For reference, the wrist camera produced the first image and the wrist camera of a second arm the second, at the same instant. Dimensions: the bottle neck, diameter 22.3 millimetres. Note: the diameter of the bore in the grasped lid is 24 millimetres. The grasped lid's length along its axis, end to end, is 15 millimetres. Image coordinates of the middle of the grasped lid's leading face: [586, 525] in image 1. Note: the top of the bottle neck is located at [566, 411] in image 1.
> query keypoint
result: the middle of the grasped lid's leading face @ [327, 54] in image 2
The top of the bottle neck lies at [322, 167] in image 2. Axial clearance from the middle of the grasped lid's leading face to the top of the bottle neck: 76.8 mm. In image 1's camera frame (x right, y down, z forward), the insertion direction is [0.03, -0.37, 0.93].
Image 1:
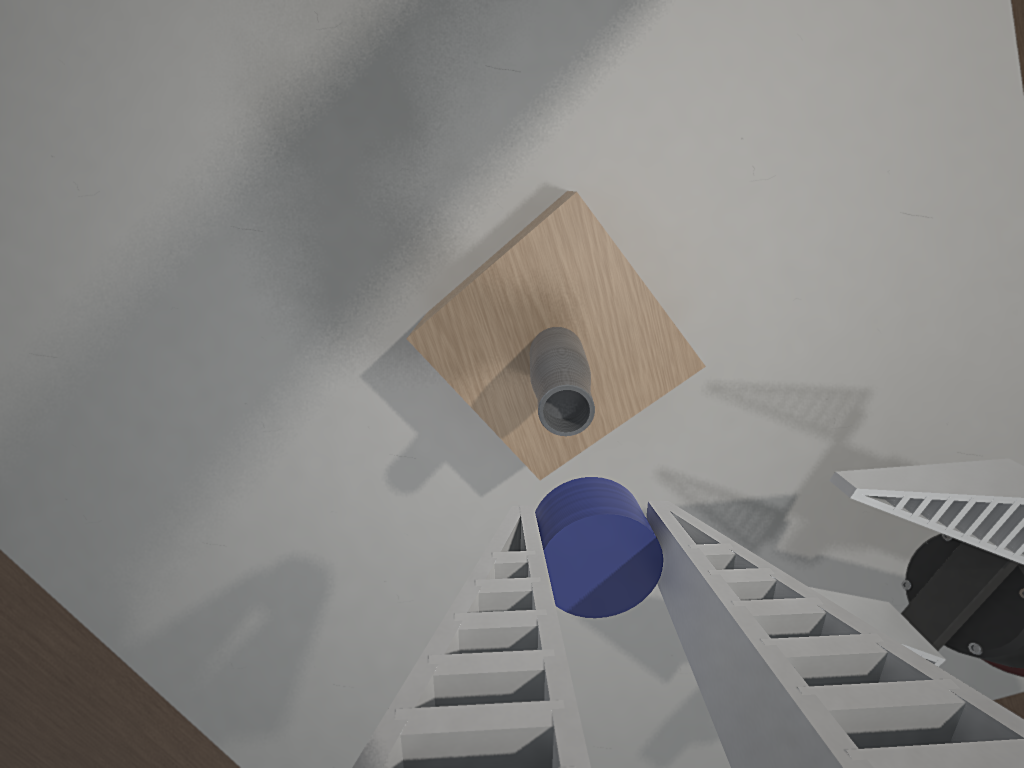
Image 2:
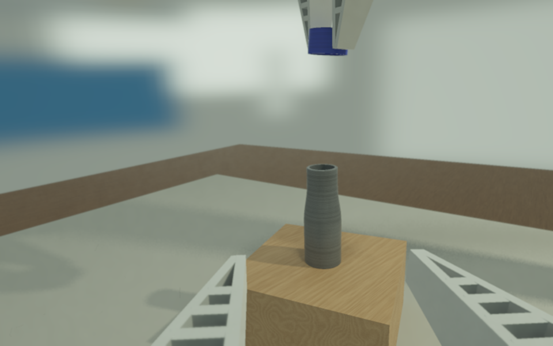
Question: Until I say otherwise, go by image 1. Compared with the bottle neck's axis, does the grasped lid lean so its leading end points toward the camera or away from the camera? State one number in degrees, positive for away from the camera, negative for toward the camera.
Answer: 2
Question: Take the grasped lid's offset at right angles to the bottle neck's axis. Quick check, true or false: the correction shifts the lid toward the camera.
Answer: False
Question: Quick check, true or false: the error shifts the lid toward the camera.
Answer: True
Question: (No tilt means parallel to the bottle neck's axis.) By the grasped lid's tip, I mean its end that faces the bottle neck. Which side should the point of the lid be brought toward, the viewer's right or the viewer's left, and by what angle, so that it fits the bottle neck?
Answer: The viewer's right, 5°
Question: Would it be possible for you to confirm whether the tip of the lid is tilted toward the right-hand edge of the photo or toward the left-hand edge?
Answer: It is tilted toward the left-hand edge.
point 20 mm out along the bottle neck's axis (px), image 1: [570, 435]
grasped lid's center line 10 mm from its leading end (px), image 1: [595, 551]
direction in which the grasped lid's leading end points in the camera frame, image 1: [-0.06, -0.33, 0.94]
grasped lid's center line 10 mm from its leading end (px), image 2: [328, 38]
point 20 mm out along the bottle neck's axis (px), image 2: [321, 139]
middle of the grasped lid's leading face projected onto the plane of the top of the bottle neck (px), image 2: [327, 165]
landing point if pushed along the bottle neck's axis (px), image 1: [564, 398]
